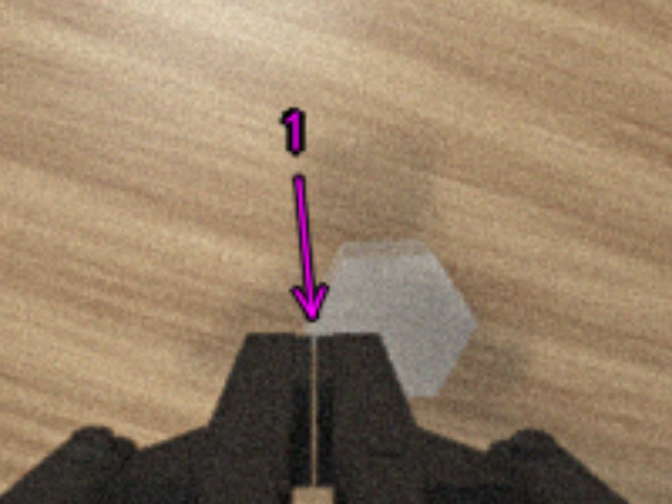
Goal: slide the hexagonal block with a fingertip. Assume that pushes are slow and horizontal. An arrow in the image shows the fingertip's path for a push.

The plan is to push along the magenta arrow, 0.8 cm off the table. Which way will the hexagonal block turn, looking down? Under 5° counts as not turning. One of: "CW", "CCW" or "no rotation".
CCW
